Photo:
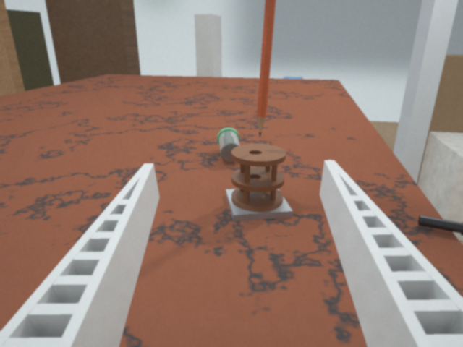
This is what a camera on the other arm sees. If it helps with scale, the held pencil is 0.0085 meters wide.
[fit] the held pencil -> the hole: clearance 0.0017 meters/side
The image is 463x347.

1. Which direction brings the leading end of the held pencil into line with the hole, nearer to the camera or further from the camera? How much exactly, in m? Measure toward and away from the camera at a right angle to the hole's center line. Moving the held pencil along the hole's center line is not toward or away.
Can't tell exactly from this view: probably between 0.0090 m nearer and 0.0030 m further. A closer look or another angle would help.
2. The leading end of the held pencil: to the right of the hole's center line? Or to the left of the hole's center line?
right
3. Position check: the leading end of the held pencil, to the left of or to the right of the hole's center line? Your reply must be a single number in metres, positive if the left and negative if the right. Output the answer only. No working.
-0.0036
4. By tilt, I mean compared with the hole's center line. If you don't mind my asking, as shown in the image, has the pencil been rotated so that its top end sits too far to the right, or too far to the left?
Its top end sits 2° too far to the right.
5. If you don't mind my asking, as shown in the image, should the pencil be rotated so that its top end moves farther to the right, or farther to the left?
Its top end should move 2° farther to the left.
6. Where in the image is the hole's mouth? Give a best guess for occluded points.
(255, 152)
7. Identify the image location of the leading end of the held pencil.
(259, 136)
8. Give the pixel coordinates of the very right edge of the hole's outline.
(262, 152)
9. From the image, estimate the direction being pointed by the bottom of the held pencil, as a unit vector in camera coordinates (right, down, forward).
[-0.04, 0.93, 0.38]
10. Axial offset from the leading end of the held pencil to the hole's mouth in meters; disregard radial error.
0.0127 m
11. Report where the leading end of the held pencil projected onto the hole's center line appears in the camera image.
(255, 138)
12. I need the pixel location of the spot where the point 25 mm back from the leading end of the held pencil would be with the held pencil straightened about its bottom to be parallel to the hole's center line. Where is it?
(260, 108)
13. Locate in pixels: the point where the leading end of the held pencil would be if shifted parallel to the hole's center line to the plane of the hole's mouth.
(259, 150)
